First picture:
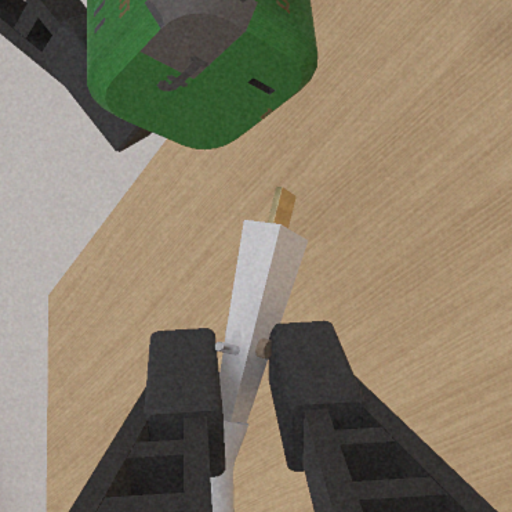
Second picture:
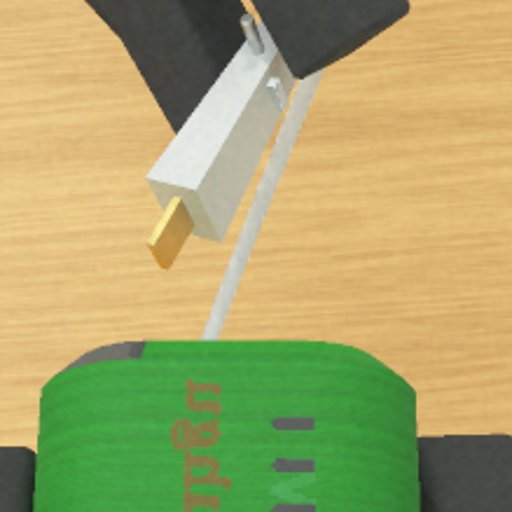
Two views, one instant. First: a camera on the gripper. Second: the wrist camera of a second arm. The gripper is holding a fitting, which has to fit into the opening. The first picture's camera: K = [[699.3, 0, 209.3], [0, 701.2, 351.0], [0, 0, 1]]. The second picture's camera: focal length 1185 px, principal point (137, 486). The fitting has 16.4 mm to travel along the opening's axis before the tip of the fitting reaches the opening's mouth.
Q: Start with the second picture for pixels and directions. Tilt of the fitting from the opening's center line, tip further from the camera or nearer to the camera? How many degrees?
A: 3° further
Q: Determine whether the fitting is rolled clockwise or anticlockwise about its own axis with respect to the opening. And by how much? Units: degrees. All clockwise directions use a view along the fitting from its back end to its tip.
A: 18° clockwise
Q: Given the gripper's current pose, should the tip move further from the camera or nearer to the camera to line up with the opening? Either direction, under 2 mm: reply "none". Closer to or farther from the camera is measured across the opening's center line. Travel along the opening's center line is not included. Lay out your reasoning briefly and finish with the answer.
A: The second picture: tip at (157, 257), opening at (163, 424)
The first picture: tip at (286, 191), opening at (261, 86)
Let g be the gap along the axis, d the offset away from the second picture's camera, and s the offset to the right in the second picture
s ≈ -1.0 mm
In the second picture it looks 14.8 mm out along the axis: 0.94 g - 0.35 d = 14.8
In the first picture it looks 1.8 mm across the axis (right is positive): 0.72 d - 0.69 s = 1.8
Solving: g = 16.3 mm, d = 1.5 mm
Answer: none
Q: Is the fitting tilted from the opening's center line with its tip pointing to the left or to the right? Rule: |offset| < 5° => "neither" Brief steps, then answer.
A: Tip at (157, 257)
20 mm back along its center line: (259, 81)
If it were straight, that would be at (163, 65)
The difference has a component of 96.5 px to the right
At about 10.77 px/mm, that's 96.5 / 10.77 = 9.0 mm
Its back end leans asin(9.0 / 20) = 27° that way, so its tip points to the left
Answer: Left
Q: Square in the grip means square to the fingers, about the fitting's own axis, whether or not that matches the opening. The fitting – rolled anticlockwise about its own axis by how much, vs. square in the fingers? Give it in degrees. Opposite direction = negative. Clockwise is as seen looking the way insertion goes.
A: 35
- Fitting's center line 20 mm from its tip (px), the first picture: (248, 343)
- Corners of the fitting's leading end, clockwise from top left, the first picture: (276, 186), (282, 186), (296, 196), (290, 195)
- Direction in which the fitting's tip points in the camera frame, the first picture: [0.24, -0.97, -0.02]
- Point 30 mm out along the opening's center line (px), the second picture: (172, 114)
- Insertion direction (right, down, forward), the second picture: [-0.03, 0.95, -0.30]
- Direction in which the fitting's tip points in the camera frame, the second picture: [-0.48, 0.85, -0.22]
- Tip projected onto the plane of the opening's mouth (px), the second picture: (151, 430)
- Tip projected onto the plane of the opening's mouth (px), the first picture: (274, 86)
